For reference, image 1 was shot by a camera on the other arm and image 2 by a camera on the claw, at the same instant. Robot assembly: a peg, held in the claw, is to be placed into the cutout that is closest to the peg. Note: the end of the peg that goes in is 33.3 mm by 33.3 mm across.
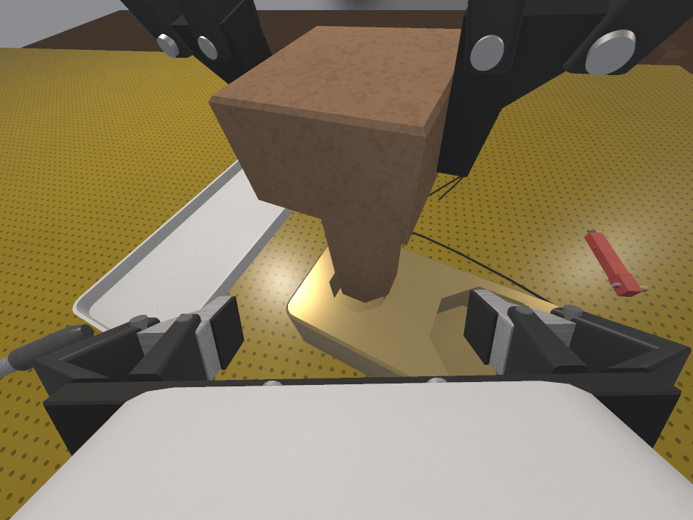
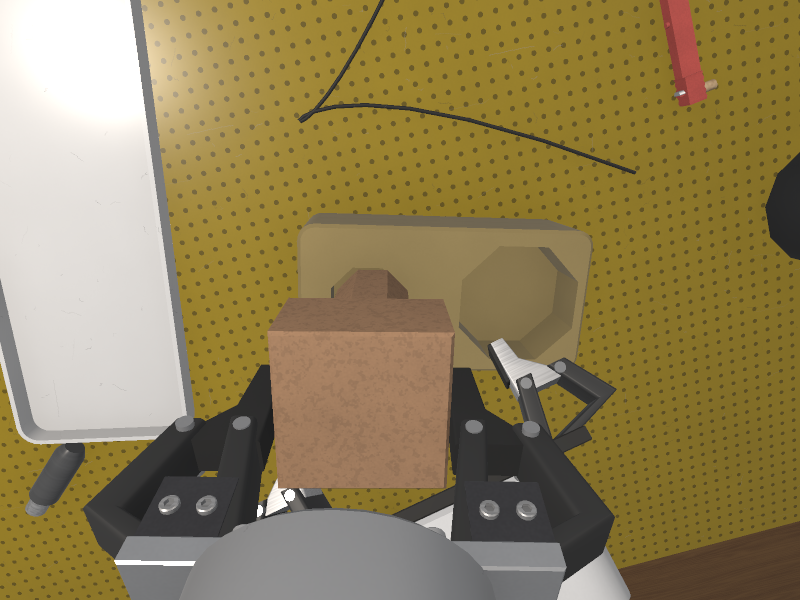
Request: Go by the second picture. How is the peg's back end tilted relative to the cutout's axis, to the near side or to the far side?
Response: Far side
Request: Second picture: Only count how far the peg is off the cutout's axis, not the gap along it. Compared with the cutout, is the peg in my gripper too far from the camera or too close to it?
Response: It's too close to the camera.
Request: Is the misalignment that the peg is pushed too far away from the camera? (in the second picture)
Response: No
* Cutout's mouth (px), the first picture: [359, 283]
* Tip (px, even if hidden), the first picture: [365, 275]
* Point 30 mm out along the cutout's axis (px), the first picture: [360, 256]
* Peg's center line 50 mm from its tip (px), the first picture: [362, 216]
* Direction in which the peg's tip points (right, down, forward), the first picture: [0.09, 0.55, 0.83]
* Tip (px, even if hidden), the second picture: [372, 302]
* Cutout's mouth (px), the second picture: [366, 302]
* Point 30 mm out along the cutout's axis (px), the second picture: [367, 321]
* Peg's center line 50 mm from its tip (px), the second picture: [368, 342]
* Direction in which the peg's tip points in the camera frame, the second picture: [-0.02, -0.30, 0.95]
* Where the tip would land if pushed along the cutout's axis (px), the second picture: [372, 298]
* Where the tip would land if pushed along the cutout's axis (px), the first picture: [365, 282]
